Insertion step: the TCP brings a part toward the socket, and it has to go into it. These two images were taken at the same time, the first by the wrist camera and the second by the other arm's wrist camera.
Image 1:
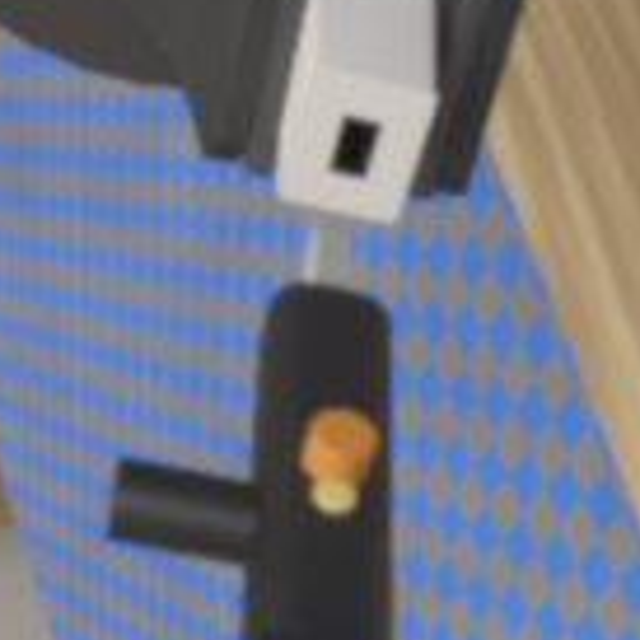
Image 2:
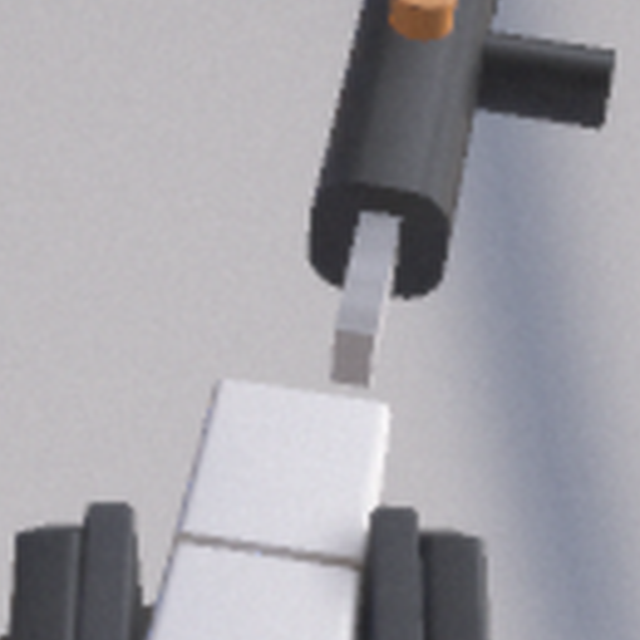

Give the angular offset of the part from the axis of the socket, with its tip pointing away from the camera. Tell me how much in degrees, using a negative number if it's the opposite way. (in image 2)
4
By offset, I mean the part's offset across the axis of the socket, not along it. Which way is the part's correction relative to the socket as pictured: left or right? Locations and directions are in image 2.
Left
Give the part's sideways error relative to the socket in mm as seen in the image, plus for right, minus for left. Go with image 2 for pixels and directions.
+1.9 mm
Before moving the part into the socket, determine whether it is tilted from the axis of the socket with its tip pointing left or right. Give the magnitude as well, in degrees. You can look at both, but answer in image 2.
left, 1 degree
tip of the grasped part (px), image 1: [327, 242]
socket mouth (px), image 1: [354, 147]
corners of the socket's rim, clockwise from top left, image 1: [343, 113], [383, 123], [366, 180], [326, 171]
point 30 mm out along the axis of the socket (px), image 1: [350, 443]
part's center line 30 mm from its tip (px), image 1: [318, 537]
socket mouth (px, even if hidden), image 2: [296, 469]
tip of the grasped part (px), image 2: [352, 359]
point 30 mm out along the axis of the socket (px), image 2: [362, 163]
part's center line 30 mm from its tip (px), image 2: [417, 61]
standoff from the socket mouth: 10.5 mm
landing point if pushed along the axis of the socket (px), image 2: [328, 478]
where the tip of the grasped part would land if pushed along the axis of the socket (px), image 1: [329, 146]
